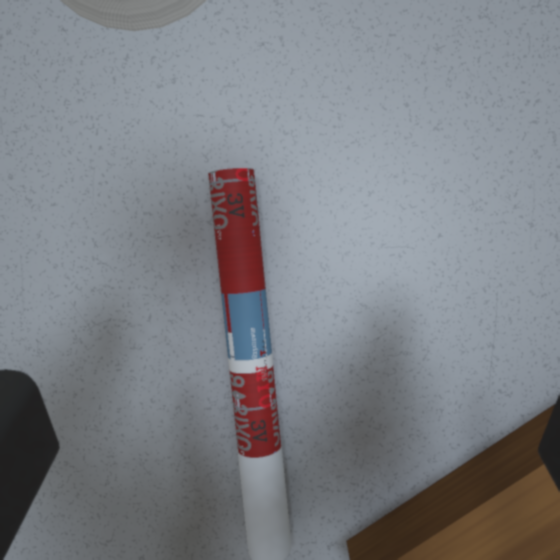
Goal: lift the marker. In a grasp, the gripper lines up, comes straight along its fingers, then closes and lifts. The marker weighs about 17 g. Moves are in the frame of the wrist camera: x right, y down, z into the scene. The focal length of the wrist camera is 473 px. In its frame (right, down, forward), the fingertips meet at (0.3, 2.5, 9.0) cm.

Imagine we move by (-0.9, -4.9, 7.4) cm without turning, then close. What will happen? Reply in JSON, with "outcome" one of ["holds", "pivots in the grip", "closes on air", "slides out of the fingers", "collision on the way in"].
{"outcome": "holds"}

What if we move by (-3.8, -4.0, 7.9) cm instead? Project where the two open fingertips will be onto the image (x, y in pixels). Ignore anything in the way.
(52, 238) and (311, 237)
